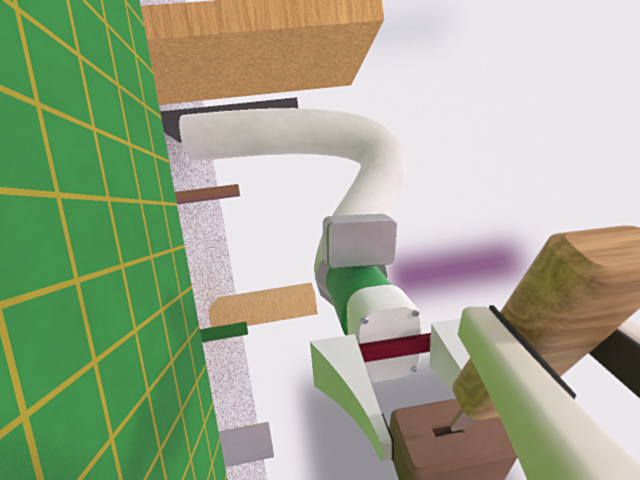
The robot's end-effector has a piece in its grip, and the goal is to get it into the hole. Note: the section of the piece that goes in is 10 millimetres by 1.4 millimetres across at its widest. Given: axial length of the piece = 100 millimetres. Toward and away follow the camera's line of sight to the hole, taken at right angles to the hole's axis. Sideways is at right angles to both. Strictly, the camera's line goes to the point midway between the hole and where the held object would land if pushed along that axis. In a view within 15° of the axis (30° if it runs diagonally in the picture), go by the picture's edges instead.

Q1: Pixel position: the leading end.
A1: (456, 429)
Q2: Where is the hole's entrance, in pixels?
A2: (447, 429)
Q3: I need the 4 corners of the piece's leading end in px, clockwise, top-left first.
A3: (451, 429), (461, 427), (462, 429), (451, 431)
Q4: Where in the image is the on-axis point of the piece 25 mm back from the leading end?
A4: (478, 405)
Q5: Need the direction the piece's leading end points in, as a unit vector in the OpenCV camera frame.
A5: [0.00, 0.75, 0.67]
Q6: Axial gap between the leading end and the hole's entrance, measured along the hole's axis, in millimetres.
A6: 8.0 mm
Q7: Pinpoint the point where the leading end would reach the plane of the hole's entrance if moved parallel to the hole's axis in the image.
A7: (453, 440)
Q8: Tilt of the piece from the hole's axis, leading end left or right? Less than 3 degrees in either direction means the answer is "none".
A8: left
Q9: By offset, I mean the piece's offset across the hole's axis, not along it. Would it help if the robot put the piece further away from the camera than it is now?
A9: Yes
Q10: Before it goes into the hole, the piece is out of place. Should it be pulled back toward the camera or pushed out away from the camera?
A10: Pushed out
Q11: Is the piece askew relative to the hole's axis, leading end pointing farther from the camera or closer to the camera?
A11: farther
